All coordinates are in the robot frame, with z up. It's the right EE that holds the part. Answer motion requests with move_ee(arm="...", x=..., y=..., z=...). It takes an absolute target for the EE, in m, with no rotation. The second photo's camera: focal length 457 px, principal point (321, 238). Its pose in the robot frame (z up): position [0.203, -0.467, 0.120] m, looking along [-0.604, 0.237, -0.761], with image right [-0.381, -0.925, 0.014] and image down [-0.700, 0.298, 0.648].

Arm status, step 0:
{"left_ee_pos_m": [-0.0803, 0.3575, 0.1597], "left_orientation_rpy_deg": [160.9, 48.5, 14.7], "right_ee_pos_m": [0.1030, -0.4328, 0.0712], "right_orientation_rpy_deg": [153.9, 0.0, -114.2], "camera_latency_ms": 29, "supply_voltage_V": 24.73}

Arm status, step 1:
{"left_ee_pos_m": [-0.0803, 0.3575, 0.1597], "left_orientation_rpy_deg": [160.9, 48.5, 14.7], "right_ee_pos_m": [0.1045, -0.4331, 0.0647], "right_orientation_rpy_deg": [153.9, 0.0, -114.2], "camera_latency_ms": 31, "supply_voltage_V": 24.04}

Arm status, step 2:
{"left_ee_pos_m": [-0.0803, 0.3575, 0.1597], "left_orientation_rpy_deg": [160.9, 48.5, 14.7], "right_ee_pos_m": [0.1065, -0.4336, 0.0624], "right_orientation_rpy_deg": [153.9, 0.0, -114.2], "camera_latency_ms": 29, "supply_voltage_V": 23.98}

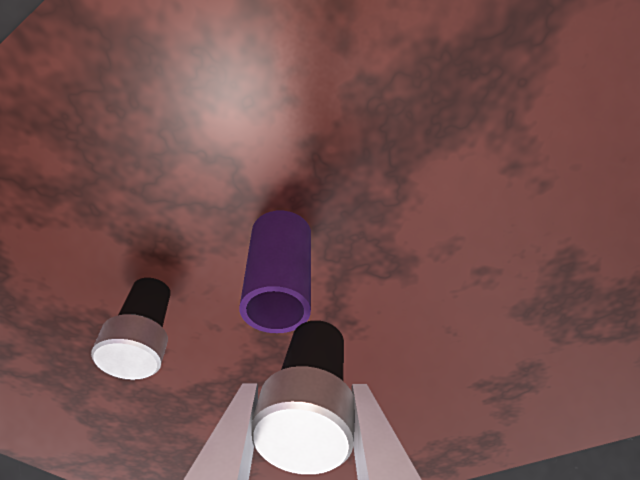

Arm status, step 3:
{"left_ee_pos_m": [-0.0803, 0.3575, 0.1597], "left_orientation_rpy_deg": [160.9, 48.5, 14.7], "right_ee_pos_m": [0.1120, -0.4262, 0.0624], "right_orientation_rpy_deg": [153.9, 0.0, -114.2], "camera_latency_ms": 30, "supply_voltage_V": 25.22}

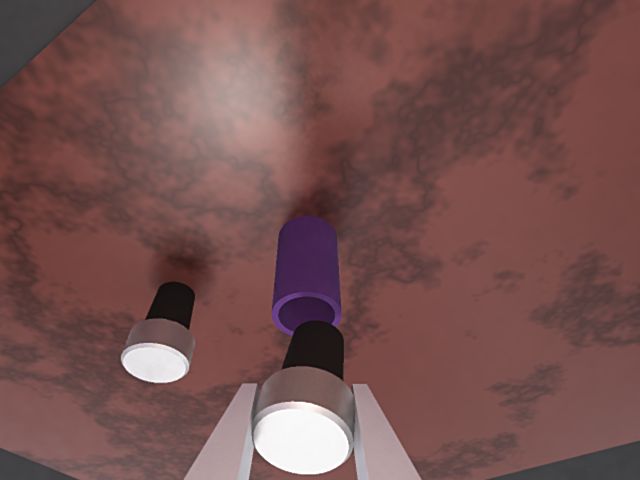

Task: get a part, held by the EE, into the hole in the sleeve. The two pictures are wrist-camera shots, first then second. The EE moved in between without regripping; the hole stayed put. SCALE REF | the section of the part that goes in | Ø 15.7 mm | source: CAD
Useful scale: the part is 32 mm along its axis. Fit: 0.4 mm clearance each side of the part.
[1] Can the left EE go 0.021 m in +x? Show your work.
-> Now at [-0.0803, 0.3575, 0.1597]
Move by [0.0210, 0.0000, 0.0000]
x: -0.0803 + 0.0210 = -0.0593
y: 0.3575 + 0.0000 = 0.3575
z: 0.1597 + 0.0000 = 0.1597
So: move_ee(arm="left", x=-0.0593, y=0.3575, z=0.1597)
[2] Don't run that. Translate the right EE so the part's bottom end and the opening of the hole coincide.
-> move_ee(arm="right", x=0.1115, y=-0.4226, z=0.0522)
